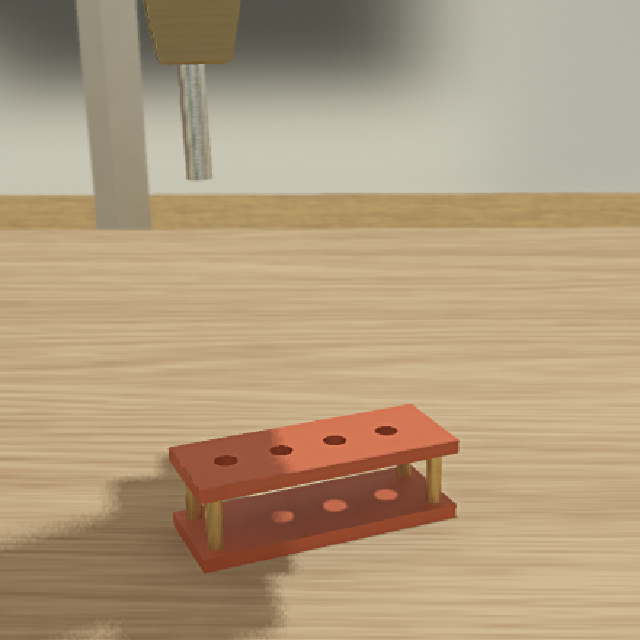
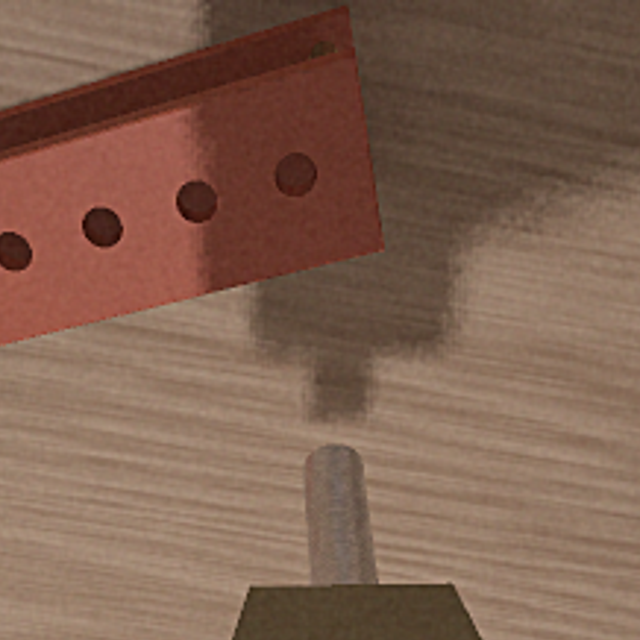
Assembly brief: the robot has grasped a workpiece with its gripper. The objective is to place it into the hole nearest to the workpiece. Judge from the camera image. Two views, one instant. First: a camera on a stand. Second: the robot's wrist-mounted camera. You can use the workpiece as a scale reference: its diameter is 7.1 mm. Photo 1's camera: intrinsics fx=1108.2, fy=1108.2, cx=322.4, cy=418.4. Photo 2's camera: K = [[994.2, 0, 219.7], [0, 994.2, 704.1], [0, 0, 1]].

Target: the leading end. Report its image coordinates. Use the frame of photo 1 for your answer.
(199, 178)
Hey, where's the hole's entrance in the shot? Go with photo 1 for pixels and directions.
(225, 460)
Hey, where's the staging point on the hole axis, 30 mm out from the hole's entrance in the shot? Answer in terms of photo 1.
(221, 367)
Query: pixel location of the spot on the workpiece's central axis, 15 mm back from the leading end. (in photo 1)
(195, 121)
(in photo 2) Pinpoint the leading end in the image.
(332, 469)
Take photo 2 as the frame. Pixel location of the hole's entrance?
(295, 175)
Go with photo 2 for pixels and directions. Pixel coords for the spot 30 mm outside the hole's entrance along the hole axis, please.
(297, 255)
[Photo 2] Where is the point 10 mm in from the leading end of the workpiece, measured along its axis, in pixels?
(338, 526)
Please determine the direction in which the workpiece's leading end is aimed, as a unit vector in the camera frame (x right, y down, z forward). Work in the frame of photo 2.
[0.01, -0.78, 0.62]
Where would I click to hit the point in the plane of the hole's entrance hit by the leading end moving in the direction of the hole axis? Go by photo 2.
(315, 173)
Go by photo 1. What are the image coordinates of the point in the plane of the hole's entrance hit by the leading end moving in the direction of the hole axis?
(214, 462)
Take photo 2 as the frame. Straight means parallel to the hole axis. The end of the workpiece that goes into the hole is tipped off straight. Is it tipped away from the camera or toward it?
toward
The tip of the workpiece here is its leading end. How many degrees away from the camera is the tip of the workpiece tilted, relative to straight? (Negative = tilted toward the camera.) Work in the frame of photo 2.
-2°
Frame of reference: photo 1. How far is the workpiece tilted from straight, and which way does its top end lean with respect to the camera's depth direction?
2 degrees, top end away from the camera
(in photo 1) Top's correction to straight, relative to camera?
2° toward the camera.
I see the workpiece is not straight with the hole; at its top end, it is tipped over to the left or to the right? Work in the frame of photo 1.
It is tipped to the left.
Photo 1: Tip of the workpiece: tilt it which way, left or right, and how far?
2° to the left
